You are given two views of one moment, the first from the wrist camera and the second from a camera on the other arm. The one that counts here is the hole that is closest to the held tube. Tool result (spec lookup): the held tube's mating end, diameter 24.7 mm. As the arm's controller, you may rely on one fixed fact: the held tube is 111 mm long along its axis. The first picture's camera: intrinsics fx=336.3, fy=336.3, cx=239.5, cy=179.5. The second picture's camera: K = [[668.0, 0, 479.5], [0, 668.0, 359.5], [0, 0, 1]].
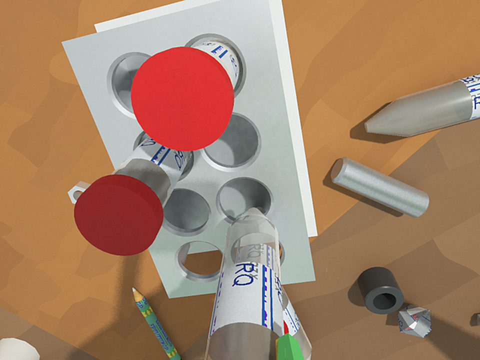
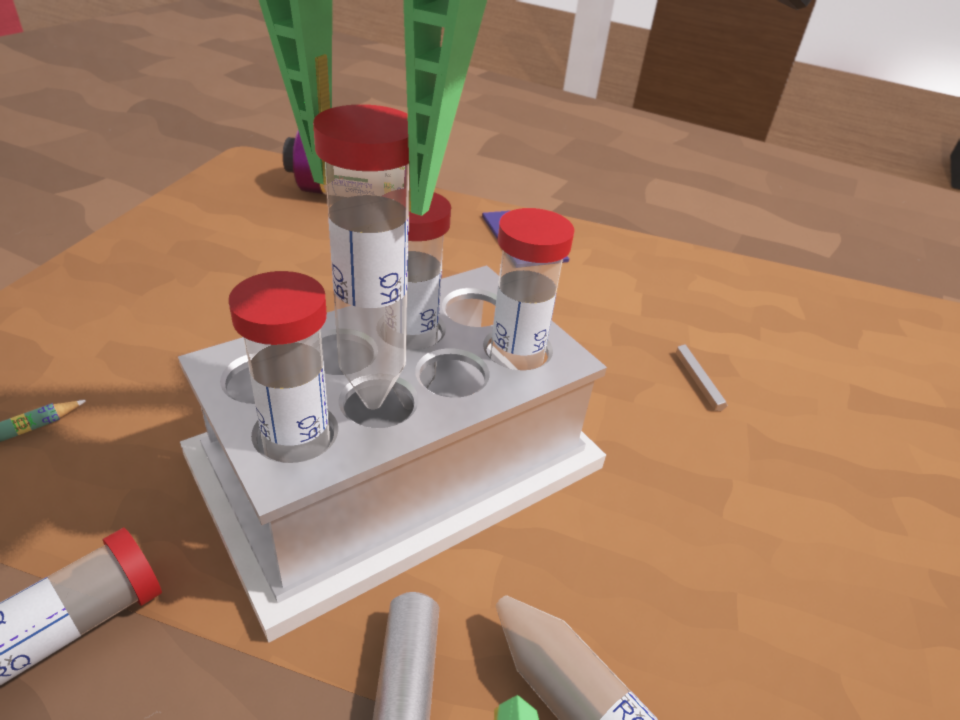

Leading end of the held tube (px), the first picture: (253, 212)
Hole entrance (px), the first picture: (244, 203)
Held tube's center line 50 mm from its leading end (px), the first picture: (249, 277)
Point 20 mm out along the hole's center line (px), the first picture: (242, 224)
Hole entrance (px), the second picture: (378, 399)
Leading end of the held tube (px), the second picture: (373, 403)
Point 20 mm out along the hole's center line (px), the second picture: (378, 361)
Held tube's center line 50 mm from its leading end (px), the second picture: (370, 298)
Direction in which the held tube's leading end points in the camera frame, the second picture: [-0.08, 0.76, 0.64]
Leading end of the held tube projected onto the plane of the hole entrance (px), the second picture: (373, 409)
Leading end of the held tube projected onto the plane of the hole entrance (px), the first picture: (253, 209)
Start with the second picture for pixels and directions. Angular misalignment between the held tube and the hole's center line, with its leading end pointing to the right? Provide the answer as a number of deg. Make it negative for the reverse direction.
0
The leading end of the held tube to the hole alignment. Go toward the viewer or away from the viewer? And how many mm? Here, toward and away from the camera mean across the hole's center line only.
Away, 6 mm
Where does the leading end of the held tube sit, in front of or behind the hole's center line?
In front
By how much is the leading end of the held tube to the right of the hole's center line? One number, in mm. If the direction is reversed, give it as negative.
-2
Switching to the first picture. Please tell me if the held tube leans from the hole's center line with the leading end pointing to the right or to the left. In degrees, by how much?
0°
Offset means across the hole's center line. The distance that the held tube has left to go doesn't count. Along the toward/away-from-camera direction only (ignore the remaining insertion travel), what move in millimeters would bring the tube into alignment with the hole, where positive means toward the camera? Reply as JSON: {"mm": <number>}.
{"mm": 3}
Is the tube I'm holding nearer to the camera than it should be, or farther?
It's farther than it should be.
